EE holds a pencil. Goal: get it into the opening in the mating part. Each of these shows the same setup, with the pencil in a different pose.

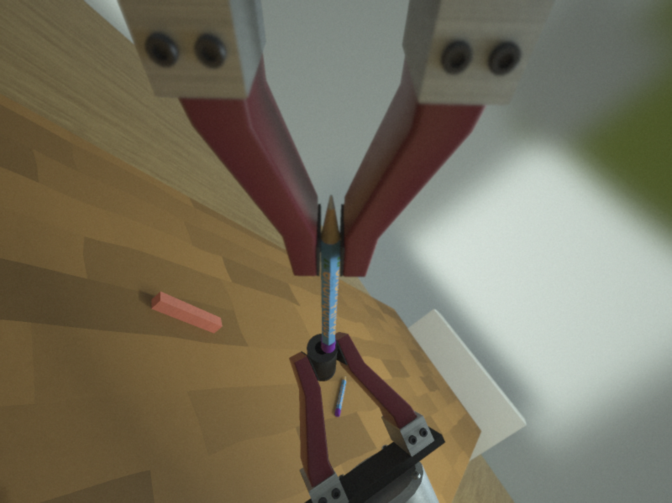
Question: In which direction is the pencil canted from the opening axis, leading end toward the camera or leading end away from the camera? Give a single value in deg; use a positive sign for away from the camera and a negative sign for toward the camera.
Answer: 0.0
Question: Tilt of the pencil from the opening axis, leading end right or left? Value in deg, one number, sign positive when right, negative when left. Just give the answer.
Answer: 0.0
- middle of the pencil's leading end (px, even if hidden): [328, 347]
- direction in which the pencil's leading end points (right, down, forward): [-0.02, 0.62, 0.79]

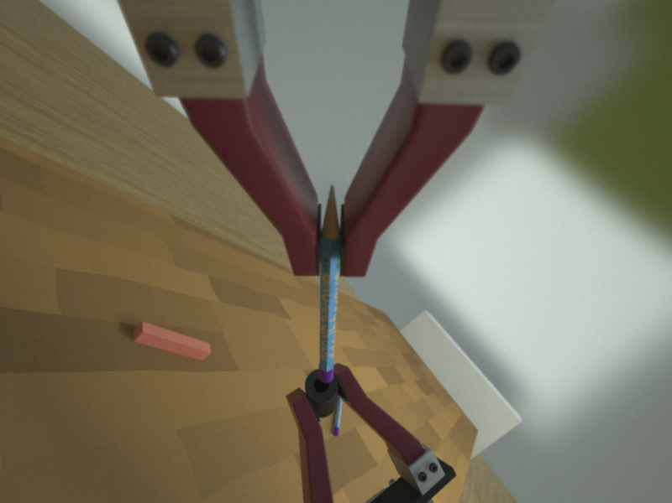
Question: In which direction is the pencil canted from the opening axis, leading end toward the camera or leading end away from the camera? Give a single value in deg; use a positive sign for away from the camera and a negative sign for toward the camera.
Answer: -11.2
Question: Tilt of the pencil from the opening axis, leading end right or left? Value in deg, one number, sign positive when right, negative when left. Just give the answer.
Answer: -1.0
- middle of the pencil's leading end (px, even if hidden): [325, 377]
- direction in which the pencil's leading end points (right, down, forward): [-0.03, 0.76, 0.64]
